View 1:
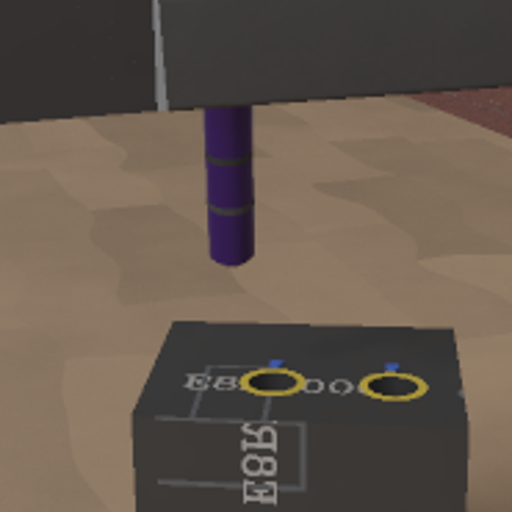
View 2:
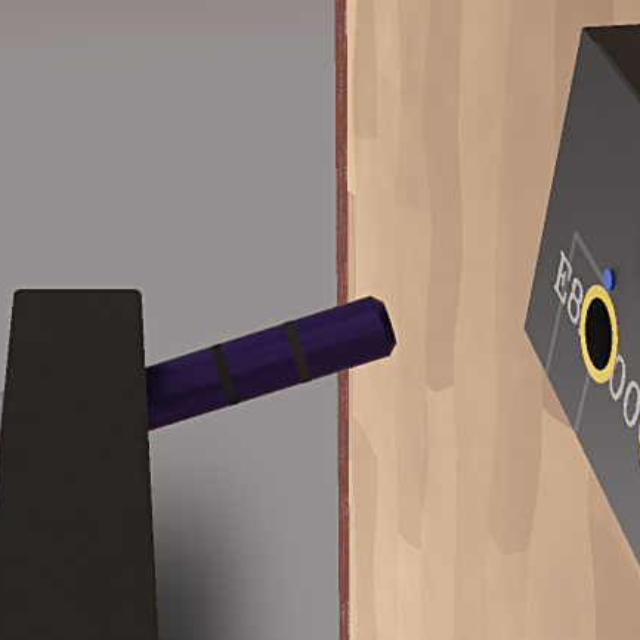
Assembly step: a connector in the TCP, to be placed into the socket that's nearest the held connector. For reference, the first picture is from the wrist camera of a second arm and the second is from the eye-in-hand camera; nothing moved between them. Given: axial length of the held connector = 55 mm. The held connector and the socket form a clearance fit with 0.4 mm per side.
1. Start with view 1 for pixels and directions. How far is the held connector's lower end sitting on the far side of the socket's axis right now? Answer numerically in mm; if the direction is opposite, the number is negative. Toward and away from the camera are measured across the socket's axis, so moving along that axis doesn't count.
-0.6

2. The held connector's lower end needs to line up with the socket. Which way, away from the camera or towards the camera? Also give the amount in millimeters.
0.6 mm away

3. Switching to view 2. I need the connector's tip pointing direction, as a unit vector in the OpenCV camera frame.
[0.94, -0.30, -0.14]

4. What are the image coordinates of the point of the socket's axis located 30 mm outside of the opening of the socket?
(287, 352)

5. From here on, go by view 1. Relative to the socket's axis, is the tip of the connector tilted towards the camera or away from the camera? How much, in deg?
17 deg away

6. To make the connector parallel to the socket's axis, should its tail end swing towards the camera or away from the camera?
Away

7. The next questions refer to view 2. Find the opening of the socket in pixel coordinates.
(598, 334)

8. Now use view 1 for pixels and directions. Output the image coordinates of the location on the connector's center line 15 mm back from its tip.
(229, 163)

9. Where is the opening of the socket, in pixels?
(272, 382)

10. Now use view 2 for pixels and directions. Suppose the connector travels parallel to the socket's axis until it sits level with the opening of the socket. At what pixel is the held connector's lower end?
(578, 311)

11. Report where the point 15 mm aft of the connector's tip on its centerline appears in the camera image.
(244, 368)

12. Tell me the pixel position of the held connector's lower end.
(389, 322)

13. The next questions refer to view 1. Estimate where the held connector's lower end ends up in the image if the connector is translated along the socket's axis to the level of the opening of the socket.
(234, 384)

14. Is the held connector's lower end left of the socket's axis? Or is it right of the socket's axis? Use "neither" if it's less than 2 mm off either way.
Left

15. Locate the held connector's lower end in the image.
(232, 257)
